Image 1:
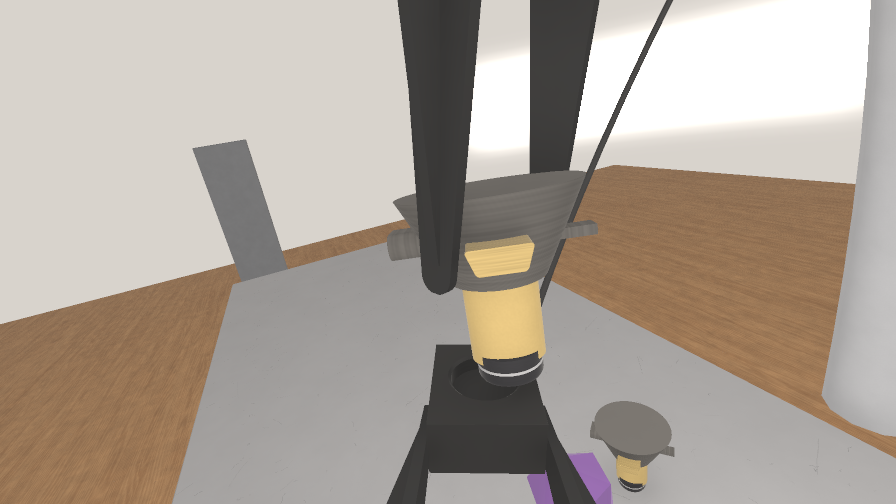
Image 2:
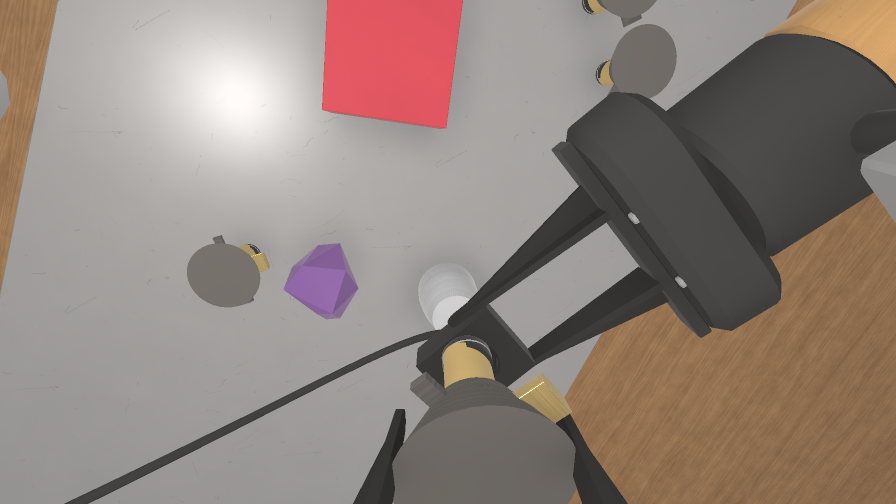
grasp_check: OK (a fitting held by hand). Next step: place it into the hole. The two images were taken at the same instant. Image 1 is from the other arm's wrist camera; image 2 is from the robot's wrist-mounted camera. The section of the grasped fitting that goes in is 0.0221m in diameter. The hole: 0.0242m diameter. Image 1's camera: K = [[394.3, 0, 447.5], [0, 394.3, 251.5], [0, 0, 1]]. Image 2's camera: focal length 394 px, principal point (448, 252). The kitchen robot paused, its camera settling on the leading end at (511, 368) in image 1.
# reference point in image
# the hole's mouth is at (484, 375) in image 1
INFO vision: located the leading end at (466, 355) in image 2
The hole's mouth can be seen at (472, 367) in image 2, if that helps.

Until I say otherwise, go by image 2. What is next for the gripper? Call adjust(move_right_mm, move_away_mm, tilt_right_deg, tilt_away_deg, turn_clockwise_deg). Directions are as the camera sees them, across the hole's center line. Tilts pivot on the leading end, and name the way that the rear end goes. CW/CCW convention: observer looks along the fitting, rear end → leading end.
adjust(1.9, 9.2, 1, -9, 0)
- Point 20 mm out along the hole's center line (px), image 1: (484, 325)
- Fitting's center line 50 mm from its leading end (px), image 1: (492, 227)
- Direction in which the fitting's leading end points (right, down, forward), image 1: [0.16, 0.96, 0.23]
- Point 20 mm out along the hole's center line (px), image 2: (477, 391)
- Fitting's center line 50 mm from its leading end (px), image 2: (480, 446)
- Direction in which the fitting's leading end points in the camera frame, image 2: [-0.05, -0.36, 0.93]
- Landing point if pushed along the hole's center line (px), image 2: (465, 350)
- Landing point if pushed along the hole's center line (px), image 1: (510, 380)
